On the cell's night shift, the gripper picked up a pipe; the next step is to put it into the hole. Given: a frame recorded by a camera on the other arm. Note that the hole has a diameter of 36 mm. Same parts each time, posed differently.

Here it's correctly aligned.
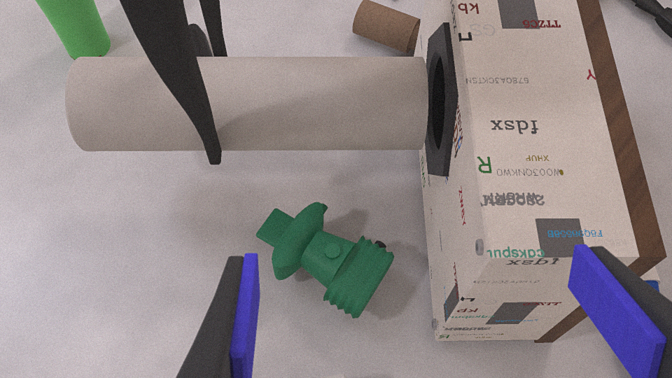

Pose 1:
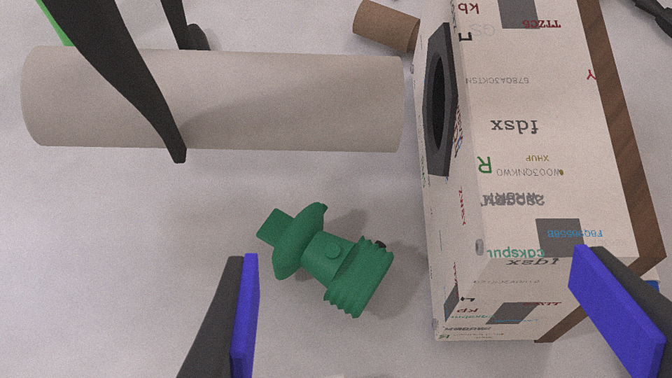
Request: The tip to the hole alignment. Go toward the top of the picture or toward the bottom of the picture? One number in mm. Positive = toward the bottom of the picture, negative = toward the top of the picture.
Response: -0.5
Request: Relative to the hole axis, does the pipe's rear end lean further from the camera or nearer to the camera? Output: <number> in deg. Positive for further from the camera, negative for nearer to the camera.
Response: -3
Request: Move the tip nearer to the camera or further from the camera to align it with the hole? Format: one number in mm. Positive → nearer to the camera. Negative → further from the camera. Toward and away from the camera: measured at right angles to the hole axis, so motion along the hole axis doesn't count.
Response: -7.4
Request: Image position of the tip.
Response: (396, 105)

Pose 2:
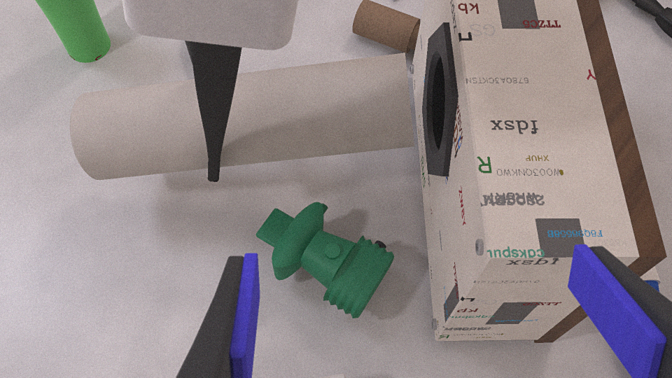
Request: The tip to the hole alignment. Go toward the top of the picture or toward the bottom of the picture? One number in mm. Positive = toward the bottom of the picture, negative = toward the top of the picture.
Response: 1.4
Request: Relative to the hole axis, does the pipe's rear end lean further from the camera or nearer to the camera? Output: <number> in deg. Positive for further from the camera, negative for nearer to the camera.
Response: 8
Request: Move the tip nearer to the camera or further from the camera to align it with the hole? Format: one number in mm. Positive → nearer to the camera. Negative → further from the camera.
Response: -2.3
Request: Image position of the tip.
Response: (409, 100)

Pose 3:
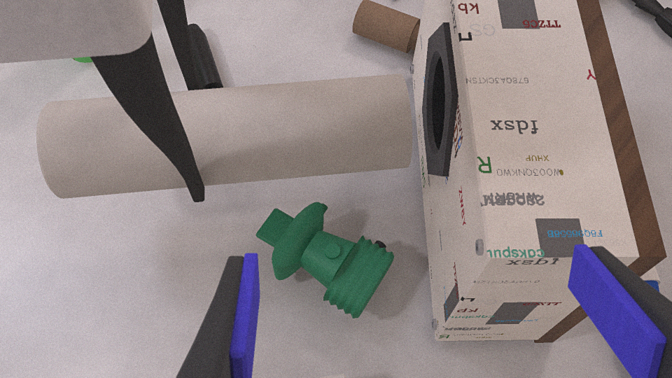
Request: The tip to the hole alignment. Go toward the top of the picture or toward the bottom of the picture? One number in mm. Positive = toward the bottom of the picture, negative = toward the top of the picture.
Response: -6.6
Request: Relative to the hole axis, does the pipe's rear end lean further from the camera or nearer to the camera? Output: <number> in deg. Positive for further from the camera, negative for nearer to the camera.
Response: -3
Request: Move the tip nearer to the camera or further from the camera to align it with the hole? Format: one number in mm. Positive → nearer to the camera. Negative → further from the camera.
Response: -4.8
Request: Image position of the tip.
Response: (403, 121)

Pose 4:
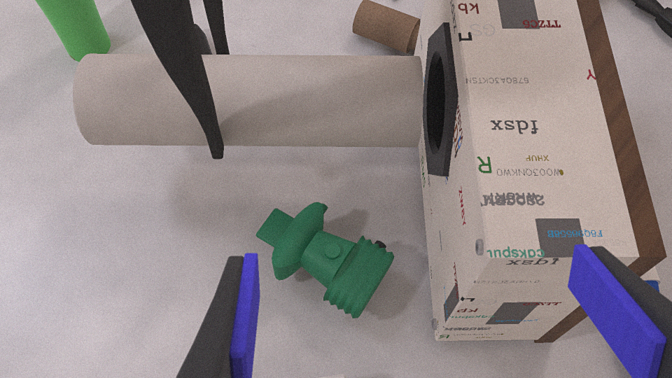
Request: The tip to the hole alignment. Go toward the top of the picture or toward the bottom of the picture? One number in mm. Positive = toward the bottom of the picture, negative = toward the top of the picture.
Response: 0.6
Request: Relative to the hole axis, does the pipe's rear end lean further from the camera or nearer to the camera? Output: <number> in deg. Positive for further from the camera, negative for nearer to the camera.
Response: 2
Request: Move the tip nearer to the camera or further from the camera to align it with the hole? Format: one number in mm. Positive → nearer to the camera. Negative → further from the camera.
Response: 5.3
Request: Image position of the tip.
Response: (417, 102)

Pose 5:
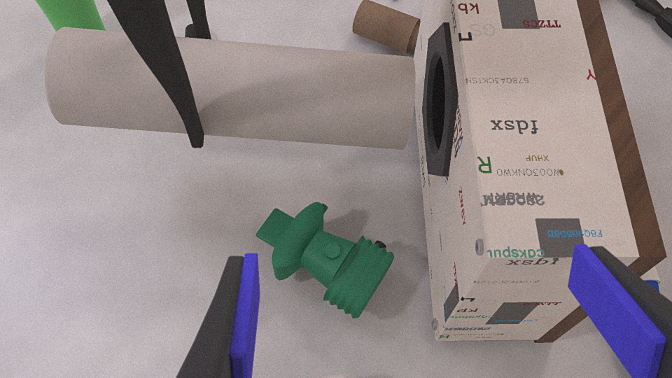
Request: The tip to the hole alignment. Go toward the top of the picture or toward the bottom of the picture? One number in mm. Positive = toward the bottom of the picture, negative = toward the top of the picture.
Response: 0.0
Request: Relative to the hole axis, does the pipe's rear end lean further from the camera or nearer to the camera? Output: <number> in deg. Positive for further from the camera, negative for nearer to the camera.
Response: -2
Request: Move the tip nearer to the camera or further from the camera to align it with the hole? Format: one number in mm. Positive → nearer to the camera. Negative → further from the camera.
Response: 0.0
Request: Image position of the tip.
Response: (406, 103)

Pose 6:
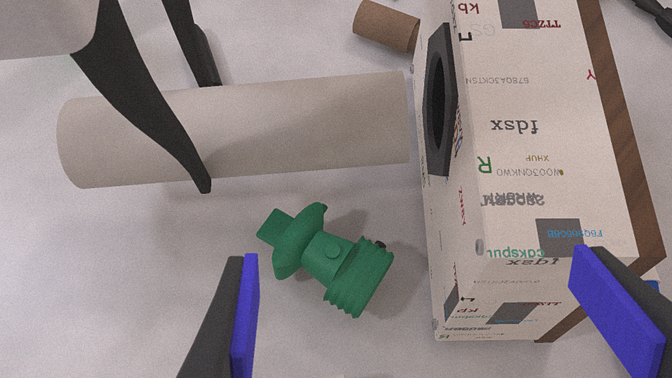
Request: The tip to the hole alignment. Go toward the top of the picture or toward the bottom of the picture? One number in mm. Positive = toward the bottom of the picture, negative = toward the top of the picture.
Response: -5.1
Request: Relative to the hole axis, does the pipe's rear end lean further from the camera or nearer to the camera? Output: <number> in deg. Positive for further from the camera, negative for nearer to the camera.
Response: 3
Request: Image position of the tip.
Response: (404, 117)
